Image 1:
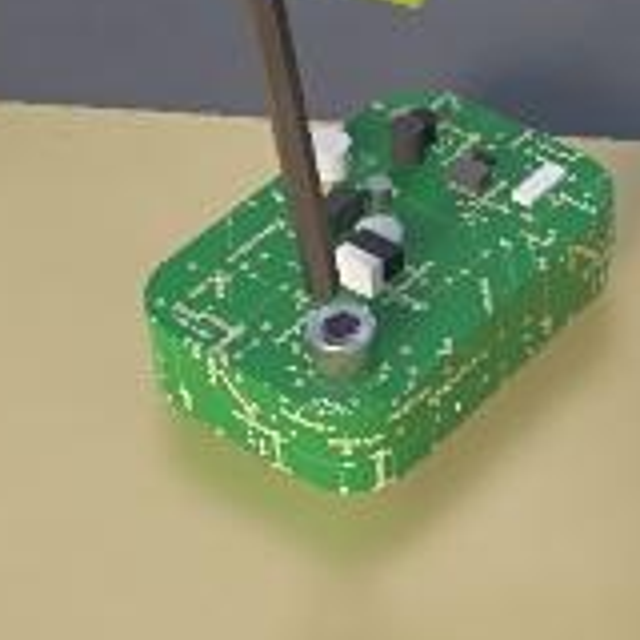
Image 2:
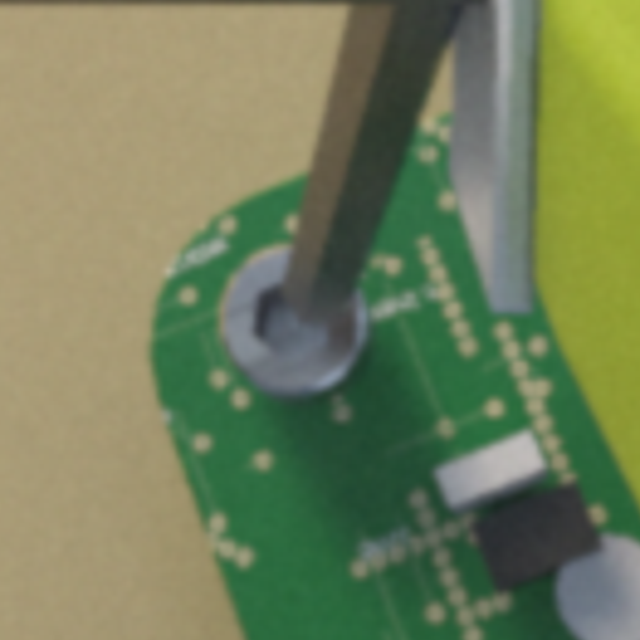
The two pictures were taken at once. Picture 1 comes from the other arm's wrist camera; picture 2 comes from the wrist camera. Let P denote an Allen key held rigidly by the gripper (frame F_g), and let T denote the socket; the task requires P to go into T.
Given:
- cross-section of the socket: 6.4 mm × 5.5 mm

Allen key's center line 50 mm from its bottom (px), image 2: (373, 113)
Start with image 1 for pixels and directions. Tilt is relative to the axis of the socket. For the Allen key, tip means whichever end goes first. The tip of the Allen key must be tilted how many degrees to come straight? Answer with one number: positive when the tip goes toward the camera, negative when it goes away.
-8°
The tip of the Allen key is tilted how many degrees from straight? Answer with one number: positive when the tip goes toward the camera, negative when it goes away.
+8°
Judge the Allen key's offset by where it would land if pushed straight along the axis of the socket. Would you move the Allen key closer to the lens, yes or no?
Yes
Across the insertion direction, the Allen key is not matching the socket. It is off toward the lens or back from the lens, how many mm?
Back from the lens, 2 mm.
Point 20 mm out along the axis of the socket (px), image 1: (332, 225)
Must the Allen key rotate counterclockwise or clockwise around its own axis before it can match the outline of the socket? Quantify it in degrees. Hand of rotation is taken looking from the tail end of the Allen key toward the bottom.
Counterclockwise, 20°
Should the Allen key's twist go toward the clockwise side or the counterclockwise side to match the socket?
counterclockwise
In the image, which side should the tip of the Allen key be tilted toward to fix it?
Left
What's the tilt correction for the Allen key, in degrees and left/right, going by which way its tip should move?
6° left
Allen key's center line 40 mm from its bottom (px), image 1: (277, 63)
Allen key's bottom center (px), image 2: (318, 292)
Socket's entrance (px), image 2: (291, 318)
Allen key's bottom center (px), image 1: (325, 294)
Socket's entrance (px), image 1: (341, 324)
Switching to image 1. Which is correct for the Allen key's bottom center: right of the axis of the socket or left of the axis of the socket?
Left
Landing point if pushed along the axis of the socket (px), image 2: (325, 303)
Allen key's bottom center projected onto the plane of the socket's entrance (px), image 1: (327, 317)
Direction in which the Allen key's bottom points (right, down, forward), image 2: [-0.01, 0.42, 0.91]
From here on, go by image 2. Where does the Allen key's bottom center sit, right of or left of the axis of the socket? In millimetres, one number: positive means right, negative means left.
3
